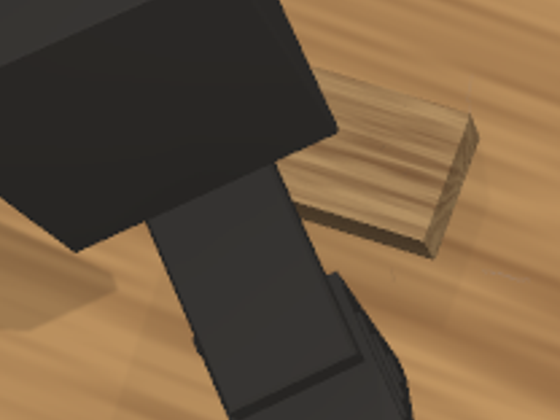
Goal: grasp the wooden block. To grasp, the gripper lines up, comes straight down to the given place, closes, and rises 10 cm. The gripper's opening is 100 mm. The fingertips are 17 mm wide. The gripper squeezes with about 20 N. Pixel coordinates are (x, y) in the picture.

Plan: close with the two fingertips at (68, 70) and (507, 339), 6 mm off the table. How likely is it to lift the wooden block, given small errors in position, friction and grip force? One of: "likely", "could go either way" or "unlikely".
could go either way
